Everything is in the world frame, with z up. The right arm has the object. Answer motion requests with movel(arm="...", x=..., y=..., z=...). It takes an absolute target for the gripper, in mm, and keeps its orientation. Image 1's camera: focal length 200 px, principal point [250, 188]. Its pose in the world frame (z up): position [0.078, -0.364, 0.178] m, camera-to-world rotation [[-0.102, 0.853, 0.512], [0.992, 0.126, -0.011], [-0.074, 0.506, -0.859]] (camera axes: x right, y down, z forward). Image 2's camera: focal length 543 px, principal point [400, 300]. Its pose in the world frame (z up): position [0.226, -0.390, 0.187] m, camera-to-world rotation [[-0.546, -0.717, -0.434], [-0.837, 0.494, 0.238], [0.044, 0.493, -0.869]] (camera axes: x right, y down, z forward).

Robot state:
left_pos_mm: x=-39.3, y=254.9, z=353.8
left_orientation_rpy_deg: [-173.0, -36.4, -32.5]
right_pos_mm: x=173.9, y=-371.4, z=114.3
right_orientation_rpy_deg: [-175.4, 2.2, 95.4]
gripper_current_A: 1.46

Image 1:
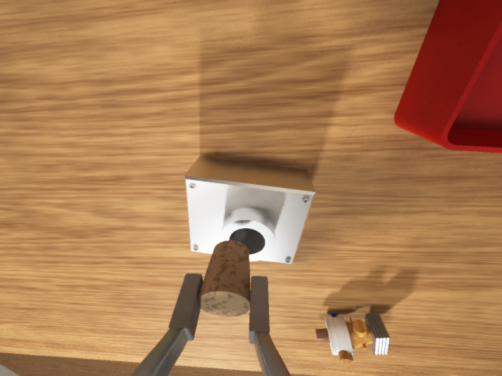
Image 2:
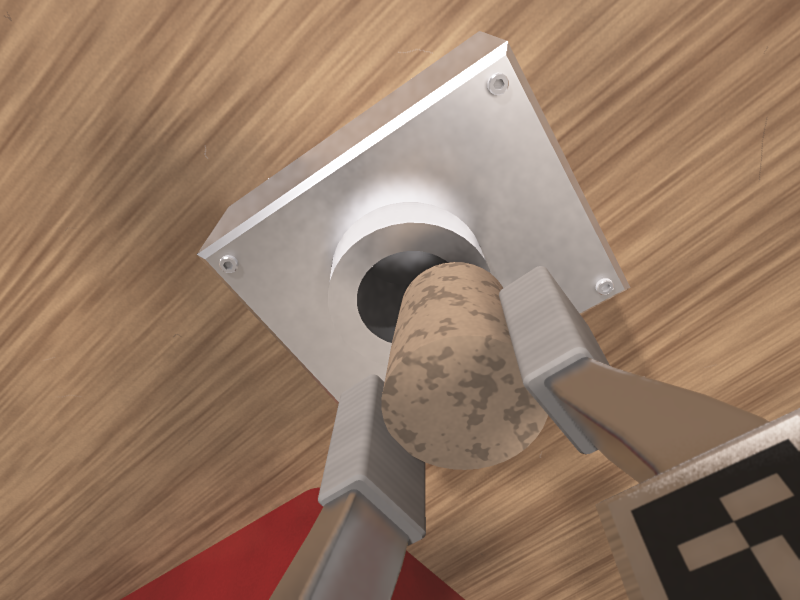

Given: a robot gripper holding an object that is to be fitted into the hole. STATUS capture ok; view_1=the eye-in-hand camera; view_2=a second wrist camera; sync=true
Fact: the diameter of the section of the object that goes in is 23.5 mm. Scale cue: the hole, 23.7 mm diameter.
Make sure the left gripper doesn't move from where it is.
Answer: movel(arm="left", x=-39.3, y=254.9, z=353.8)
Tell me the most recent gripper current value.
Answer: 1.46 A
